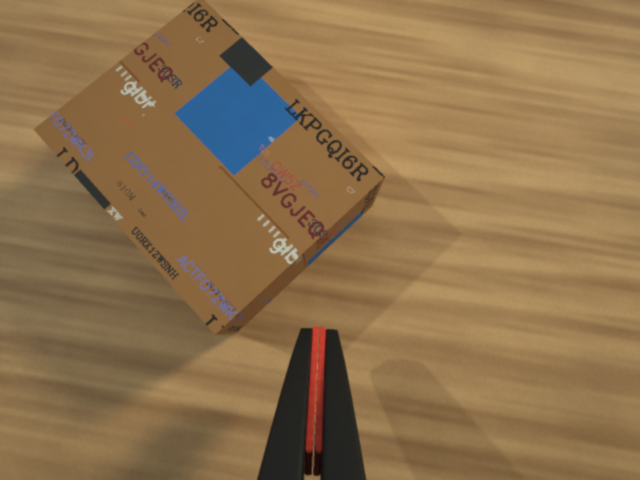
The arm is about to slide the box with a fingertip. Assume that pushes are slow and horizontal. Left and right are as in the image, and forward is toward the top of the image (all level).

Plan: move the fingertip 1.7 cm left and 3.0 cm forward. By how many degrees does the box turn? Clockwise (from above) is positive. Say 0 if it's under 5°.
0

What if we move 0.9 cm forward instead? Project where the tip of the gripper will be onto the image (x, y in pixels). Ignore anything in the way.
(318, 301)

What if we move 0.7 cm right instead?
(348, 338)

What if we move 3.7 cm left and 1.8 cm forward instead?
(173, 267)
